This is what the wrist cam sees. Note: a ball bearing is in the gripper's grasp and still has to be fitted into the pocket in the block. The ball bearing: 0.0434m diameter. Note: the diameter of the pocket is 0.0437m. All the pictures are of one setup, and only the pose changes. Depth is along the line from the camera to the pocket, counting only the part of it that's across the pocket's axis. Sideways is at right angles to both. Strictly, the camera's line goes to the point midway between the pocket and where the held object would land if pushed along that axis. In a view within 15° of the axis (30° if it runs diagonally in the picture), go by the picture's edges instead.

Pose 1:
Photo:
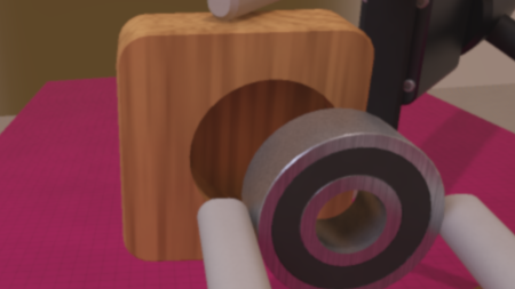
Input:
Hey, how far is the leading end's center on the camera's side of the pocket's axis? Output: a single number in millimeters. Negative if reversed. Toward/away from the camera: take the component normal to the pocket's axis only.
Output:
-7.6
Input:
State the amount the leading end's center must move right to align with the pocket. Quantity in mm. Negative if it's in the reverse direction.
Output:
-9.0

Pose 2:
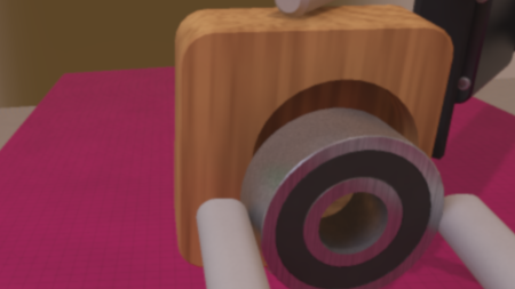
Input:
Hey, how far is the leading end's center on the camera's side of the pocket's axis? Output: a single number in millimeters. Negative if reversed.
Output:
-0.6
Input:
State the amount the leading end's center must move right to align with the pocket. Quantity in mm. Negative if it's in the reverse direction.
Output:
+6.1

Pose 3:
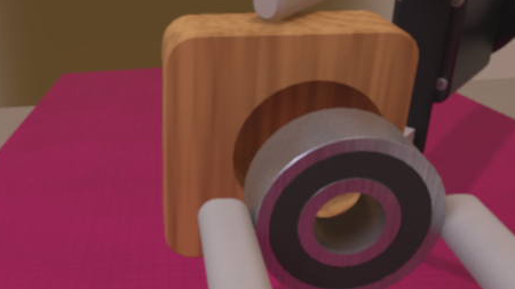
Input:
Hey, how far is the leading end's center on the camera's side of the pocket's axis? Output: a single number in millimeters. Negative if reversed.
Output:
0.0
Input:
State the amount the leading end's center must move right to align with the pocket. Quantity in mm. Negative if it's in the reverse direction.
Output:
0.0

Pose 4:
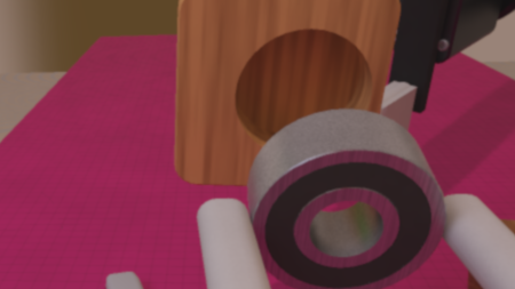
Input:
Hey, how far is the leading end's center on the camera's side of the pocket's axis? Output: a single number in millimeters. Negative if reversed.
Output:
-2.5
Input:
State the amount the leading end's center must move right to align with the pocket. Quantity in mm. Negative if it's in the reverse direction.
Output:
+1.0

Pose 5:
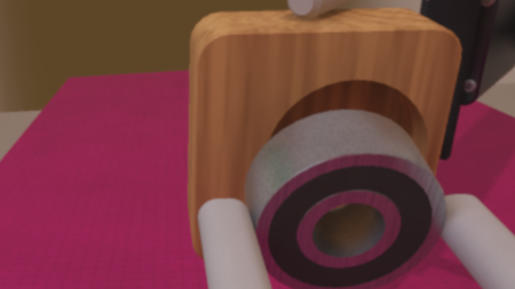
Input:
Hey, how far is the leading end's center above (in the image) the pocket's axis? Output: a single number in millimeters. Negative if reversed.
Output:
-1.0
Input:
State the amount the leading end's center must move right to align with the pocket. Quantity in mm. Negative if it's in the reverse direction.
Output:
+7.7

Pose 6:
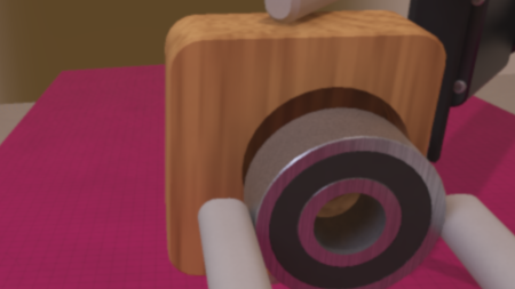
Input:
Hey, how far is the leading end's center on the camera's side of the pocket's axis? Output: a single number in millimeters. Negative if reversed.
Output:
-2.1
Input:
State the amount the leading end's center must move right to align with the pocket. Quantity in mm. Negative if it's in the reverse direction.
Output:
+1.9

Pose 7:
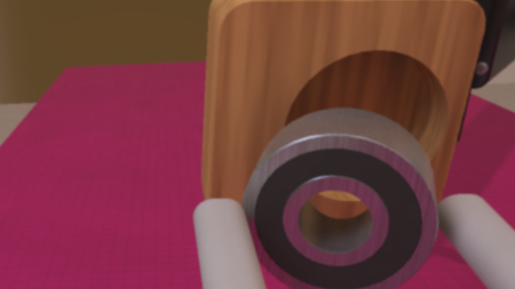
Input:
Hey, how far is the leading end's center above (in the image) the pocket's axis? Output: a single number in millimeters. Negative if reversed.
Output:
-9.4
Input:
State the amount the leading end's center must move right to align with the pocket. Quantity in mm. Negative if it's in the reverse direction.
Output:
+9.8

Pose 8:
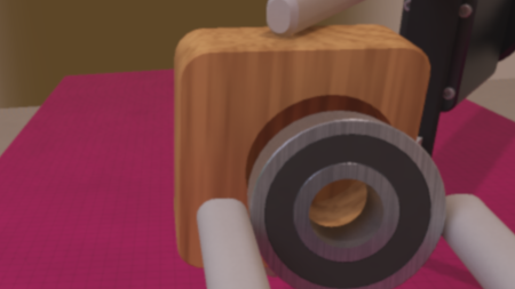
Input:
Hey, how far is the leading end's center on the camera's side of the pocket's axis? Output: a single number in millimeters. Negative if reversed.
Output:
+3.0
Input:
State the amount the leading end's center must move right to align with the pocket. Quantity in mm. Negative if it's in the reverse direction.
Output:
+1.0
